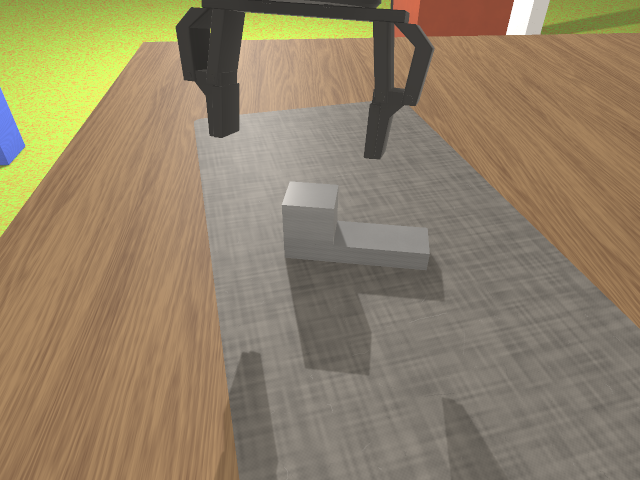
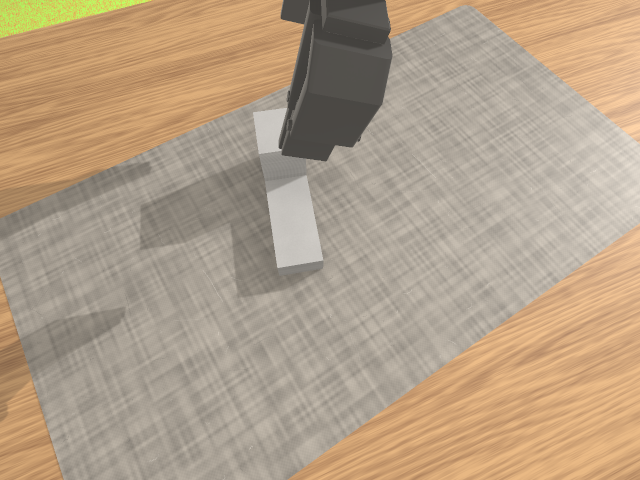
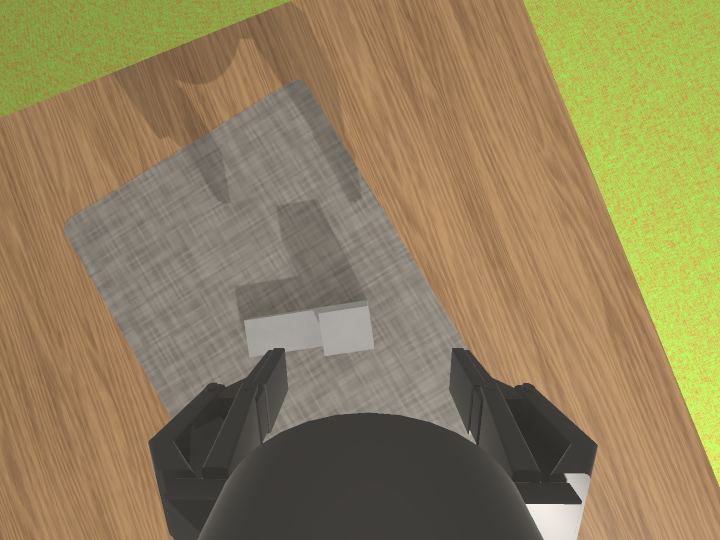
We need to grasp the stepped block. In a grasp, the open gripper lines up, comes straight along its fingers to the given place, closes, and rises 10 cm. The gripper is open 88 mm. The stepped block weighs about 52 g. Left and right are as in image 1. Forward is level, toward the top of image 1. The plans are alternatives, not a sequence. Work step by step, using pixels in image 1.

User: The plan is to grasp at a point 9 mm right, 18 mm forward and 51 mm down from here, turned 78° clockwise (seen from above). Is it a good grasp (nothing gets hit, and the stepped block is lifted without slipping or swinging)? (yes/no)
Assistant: Open fingertips: (307, 233) and (317, 165)
Their height above the table: 16 mm
Way in: a finger hits the stepped block at (335, 202).
Answer: no

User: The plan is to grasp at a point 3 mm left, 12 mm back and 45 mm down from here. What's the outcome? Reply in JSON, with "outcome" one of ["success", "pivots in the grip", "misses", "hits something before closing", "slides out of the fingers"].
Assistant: Open fingertips: (231, 204) and (358, 225)
Their height above the table: 21 mm
Way in: clear.
The fingers overlap it by 23 mm from their tips.
Width at the pads: 32 mm
Once gripped, the pads press on it head-on.
Weight: about 52 g
Center of mass: (337, 230)
The pads can hold that.
Answer: {"outcome": "success"}
